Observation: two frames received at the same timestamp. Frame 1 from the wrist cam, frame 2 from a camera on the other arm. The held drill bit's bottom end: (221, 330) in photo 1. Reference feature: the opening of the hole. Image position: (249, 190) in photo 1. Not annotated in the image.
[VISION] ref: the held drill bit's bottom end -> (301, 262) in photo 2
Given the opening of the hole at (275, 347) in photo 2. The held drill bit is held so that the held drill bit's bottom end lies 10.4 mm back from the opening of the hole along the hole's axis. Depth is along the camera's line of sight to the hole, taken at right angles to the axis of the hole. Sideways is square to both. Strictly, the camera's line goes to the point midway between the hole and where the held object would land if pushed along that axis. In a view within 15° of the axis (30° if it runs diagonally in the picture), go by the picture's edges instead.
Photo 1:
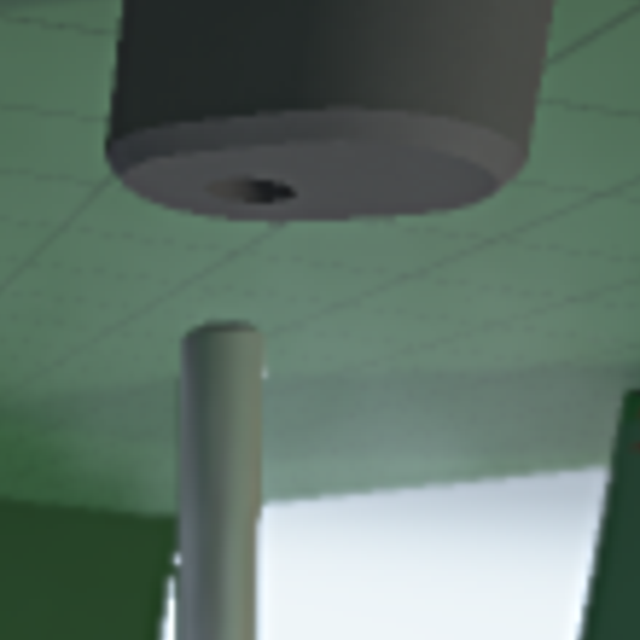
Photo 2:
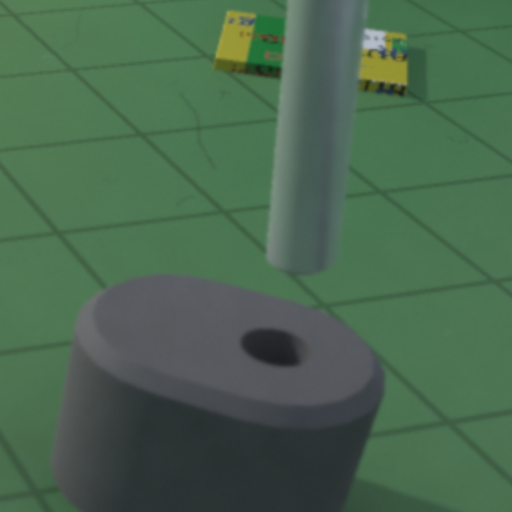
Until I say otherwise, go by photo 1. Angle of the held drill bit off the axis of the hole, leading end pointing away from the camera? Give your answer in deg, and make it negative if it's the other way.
5

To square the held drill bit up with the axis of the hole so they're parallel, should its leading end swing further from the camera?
no

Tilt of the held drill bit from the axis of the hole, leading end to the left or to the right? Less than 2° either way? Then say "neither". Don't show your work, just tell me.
left

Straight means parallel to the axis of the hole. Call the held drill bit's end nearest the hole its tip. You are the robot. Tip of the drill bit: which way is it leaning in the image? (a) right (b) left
b

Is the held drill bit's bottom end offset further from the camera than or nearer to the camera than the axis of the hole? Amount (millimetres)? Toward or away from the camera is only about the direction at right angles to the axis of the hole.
nearer, 0.8 mm
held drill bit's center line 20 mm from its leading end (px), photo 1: (217, 592)
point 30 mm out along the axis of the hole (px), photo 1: (194, 588)
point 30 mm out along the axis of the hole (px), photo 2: (357, 62)
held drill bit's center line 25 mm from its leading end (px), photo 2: (327, 2)
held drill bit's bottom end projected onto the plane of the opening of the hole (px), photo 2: (275, 352)
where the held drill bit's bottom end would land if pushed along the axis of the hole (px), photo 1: (241, 187)
